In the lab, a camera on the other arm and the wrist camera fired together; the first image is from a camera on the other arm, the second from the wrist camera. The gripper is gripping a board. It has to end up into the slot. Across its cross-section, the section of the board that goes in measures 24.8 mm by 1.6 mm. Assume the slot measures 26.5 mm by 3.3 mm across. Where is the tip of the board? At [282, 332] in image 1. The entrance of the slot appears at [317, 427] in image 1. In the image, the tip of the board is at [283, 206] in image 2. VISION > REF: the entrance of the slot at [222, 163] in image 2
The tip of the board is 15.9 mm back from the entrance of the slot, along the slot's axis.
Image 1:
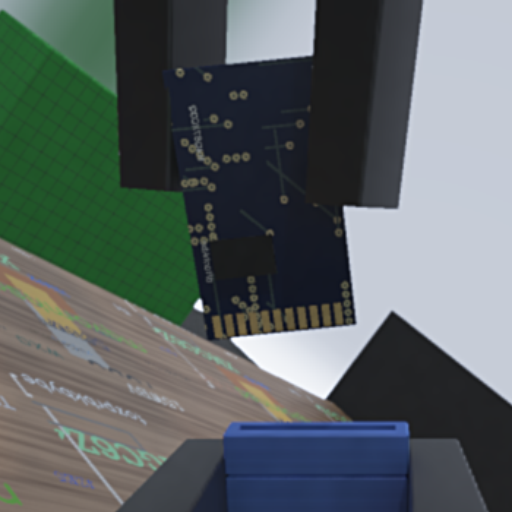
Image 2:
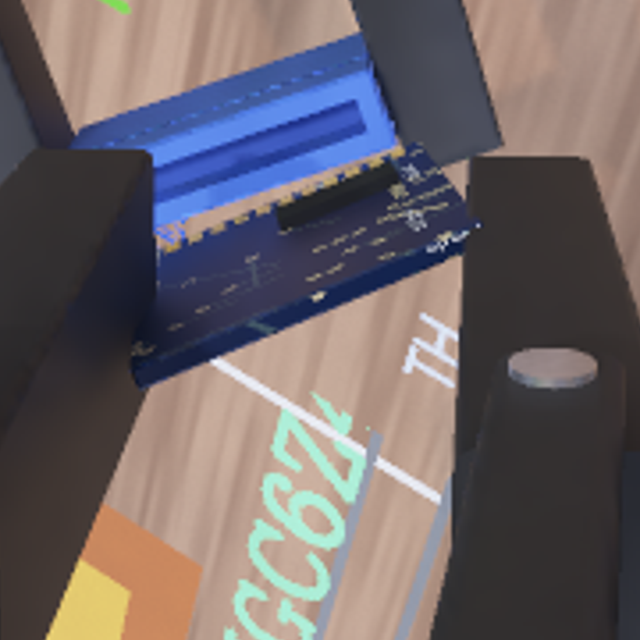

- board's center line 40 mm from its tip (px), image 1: [246, 75]
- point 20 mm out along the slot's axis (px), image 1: [314, 309]
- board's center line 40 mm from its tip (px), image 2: [310, 300]
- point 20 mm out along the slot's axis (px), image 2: [208, 215]
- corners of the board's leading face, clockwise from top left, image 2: [141, 255], [417, 140], [424, 158], [149, 273]
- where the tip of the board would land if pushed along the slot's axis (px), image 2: [289, 166]
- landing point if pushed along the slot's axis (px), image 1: [285, 424]
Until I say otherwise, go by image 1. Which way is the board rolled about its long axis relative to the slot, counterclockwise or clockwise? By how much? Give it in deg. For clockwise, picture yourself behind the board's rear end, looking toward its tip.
counterclockwise, 3°
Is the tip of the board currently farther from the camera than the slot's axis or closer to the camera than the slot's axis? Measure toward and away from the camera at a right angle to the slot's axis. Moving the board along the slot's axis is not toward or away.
farther
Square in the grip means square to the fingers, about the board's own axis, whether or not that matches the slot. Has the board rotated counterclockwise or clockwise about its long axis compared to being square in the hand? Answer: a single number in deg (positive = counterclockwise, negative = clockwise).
23
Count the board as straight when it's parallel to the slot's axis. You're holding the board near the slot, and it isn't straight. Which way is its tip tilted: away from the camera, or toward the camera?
away
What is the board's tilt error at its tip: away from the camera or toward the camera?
The tip is off by 2° away from the camera.
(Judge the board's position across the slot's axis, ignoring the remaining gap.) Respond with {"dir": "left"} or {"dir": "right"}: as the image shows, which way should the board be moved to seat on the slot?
{"dir": "right"}
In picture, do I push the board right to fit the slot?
Yes
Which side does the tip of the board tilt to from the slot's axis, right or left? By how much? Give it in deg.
right, 6°
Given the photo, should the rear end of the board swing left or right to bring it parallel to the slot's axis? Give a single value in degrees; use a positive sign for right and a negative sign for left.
6
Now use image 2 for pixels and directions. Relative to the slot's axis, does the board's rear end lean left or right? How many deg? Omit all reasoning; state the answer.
right, 4°
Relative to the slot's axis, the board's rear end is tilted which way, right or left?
right
